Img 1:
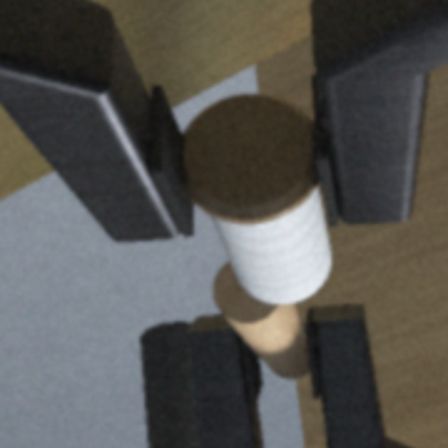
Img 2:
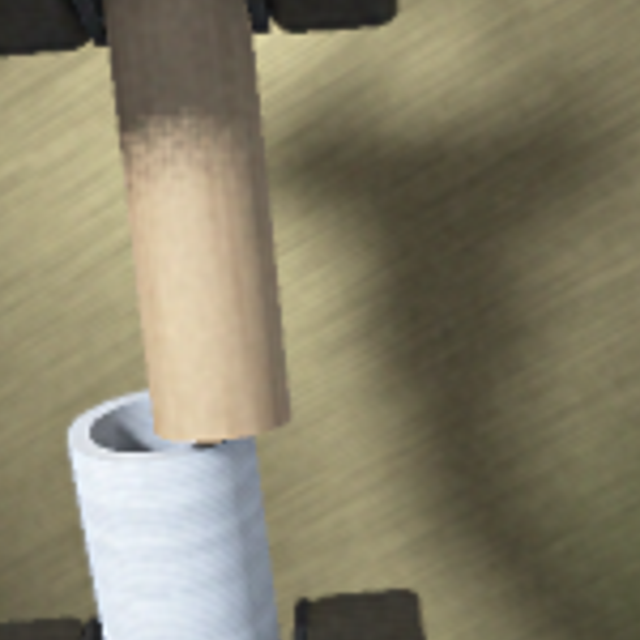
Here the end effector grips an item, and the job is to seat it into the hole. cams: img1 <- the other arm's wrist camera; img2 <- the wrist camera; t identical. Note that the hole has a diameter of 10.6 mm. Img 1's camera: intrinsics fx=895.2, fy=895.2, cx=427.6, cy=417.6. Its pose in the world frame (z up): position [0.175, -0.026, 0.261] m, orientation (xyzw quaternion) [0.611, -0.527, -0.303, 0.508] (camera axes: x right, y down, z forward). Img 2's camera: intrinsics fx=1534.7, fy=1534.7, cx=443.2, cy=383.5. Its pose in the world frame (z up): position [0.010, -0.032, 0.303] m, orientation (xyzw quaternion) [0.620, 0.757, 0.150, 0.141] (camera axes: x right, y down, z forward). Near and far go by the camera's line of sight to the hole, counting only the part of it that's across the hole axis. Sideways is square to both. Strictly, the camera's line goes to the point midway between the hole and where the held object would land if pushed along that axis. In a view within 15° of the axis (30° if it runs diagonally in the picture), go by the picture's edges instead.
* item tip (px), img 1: (247, 289)
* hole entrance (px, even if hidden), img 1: (282, 259)
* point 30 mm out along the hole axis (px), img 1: (307, 340)
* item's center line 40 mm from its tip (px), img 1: (285, 345)
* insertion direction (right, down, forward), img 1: [0.01, -0.30, -0.96]
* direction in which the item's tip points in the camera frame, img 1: [0.03, -0.12, -0.99]
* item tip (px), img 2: (223, 424)
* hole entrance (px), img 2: (160, 422)
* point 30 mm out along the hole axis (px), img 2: (97, 18)
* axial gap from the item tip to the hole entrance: 1.1 mm
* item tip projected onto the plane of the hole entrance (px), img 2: (225, 437)
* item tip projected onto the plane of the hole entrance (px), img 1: (246, 285)
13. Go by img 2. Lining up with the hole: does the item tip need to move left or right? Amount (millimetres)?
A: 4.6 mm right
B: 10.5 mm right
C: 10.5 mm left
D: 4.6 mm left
D
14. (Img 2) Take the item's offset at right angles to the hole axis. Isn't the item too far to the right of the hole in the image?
Yes
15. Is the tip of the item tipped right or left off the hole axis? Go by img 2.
left
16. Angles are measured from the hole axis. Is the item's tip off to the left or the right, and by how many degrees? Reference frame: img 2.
The left, 2°
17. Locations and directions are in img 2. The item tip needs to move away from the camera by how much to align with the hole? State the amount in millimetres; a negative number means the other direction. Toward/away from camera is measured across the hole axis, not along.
4.4
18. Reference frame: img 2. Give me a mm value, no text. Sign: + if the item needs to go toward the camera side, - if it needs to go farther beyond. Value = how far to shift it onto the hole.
-4.4
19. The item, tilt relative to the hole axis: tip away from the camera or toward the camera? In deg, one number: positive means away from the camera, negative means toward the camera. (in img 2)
-10
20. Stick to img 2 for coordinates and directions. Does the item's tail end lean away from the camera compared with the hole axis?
yes
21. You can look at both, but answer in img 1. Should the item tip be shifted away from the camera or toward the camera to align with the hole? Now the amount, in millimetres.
away, 2.1 mm
